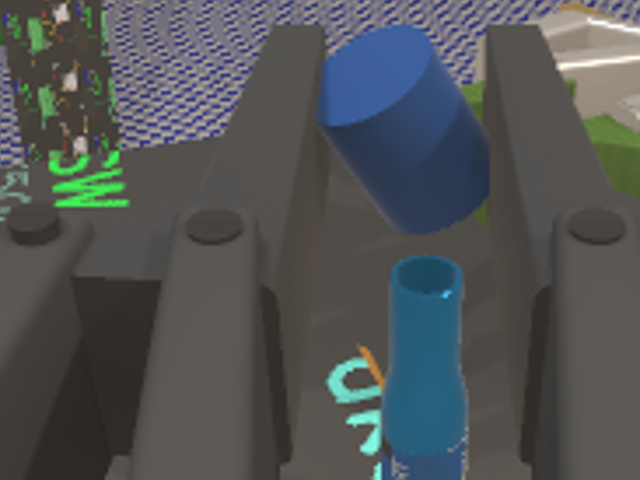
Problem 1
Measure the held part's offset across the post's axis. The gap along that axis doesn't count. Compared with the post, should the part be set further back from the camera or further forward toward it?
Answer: Further back
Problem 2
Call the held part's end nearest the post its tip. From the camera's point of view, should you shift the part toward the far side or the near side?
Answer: The far side
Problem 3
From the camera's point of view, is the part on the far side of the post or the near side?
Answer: The near side
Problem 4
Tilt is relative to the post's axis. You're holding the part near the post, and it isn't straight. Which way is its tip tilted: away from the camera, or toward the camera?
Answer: away
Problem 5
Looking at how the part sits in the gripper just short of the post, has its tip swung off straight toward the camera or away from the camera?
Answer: Its tip has swung 13° away from the camera.
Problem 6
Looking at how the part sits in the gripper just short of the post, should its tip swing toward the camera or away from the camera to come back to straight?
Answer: Its tip should swing 13° toward the camera.
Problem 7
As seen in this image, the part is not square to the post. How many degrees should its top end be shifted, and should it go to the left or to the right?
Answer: 26 degrees, to the right
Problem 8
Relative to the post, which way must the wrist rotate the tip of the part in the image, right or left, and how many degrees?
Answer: Left, 26 degrees
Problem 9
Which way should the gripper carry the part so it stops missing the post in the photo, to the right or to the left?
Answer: It should carry it to the left.
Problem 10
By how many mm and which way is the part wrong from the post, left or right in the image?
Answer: 1.7 mm right
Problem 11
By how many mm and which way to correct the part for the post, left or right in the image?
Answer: 1.7 mm left
